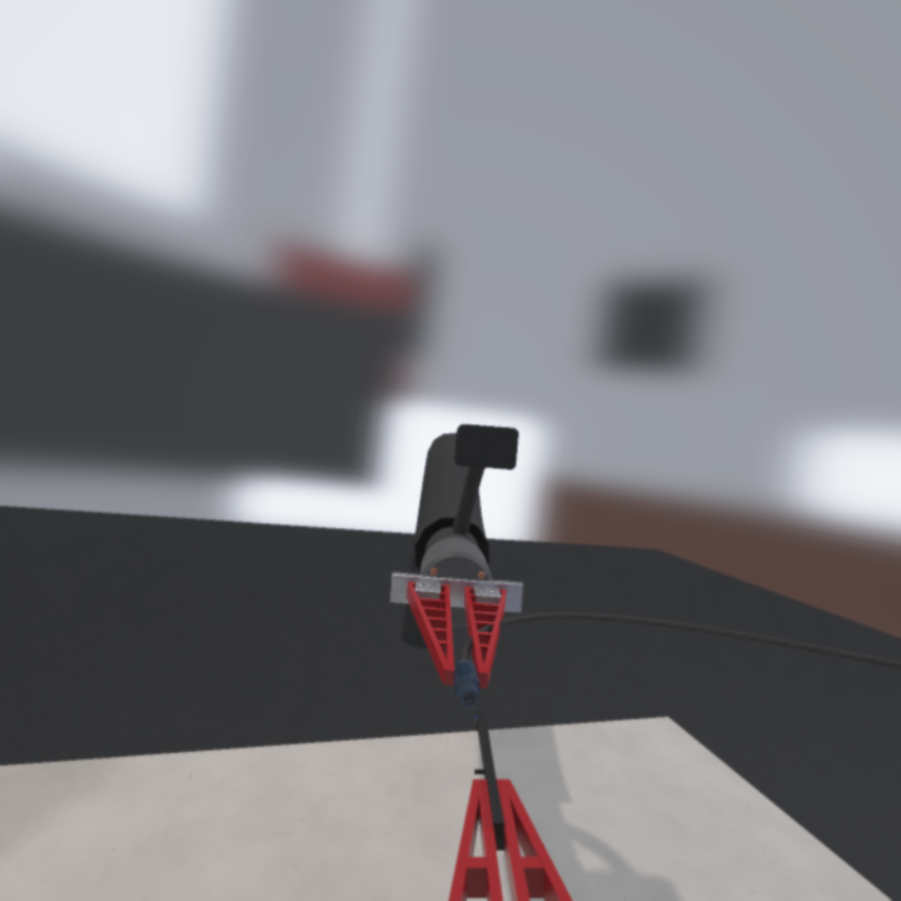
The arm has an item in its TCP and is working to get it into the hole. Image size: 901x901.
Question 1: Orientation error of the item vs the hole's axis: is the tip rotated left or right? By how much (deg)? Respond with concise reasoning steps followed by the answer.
Tip at (480, 713)
50 mm back along its center line: (497, 825)
If it were straight, that would be at (503, 825)
The difference has a component of 6.2 px left
At about 3.67 px/mm, that's 6.2 / 3.67 = 1.7 mm
Its back end leans asin(1.7 / 50) = 2° that way, so its tip points right
So: 2 degrees right

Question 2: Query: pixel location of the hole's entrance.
(469, 699)

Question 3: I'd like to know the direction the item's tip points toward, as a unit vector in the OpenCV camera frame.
[0.00, -0.01, 1.00]

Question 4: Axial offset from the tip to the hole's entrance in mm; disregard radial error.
11.7 mm

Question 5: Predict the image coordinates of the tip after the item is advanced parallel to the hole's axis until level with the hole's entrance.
(476, 696)
